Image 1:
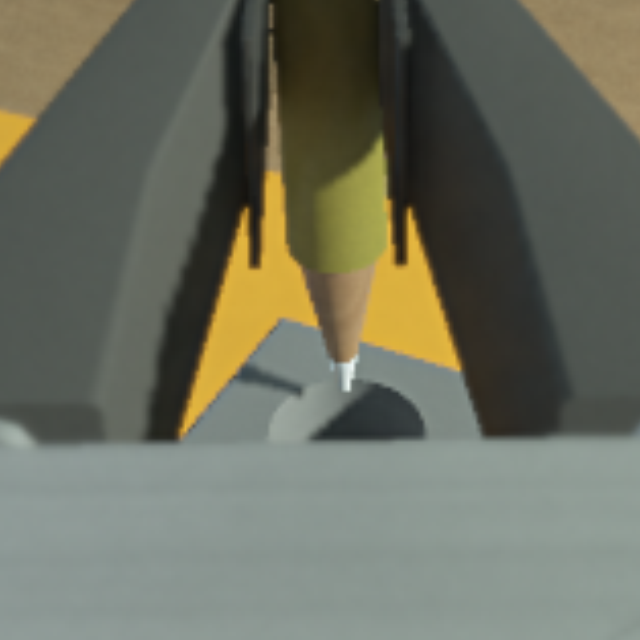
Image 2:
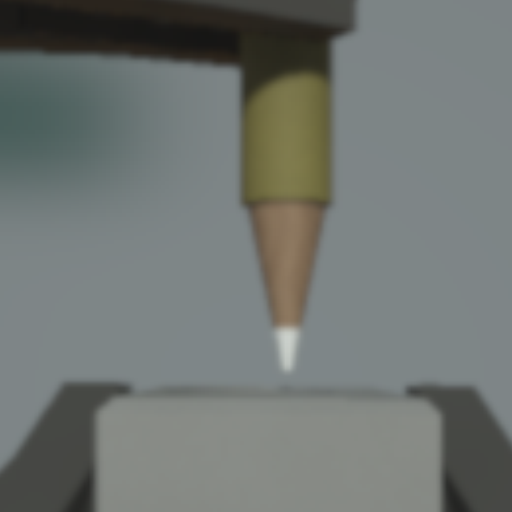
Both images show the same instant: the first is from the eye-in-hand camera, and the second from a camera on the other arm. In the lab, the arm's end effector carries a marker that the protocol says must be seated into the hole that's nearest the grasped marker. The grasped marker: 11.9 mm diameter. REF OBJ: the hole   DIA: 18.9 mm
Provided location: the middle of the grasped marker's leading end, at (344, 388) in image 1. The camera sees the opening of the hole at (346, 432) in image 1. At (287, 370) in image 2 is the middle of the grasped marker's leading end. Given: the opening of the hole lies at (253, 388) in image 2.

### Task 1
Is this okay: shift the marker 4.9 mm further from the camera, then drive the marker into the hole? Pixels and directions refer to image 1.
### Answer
No. That move goes the wrong way. Move the marker 4.9 mm nearer to the camera. Then guide it straight in.
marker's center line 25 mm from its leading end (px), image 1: (335, 214)
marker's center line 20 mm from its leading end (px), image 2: (286, 213)
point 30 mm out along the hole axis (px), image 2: (254, 148)
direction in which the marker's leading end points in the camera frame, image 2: [0.00, 1.00, 0.00]
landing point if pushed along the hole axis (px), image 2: (287, 388)
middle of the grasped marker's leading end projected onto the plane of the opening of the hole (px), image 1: (345, 404)
